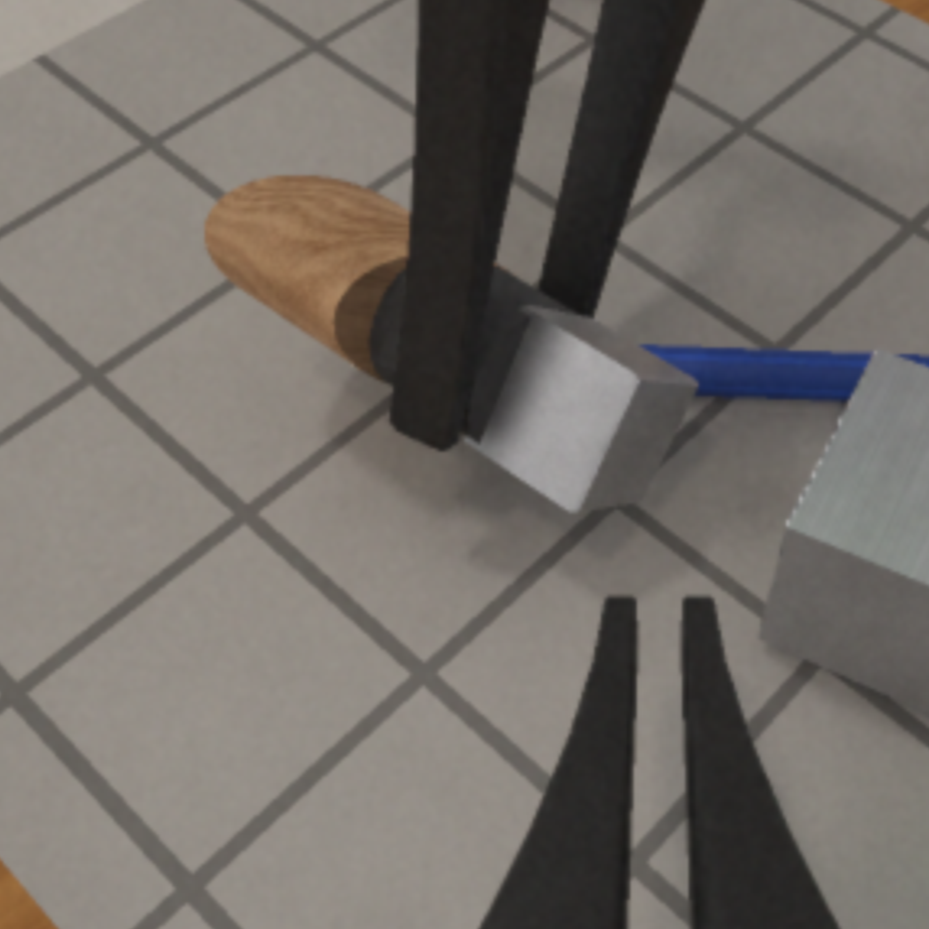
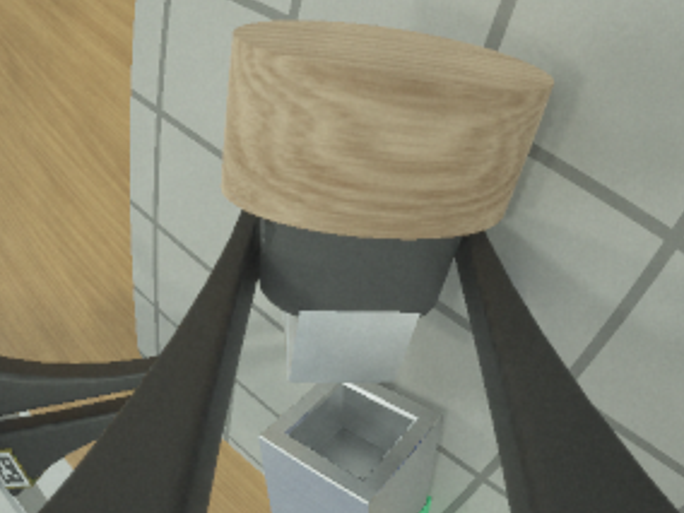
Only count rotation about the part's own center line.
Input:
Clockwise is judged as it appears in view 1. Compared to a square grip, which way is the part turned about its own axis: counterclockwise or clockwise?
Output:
Clockwise
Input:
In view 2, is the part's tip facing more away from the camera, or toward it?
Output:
Away
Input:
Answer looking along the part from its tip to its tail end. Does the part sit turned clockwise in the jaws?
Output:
Yes
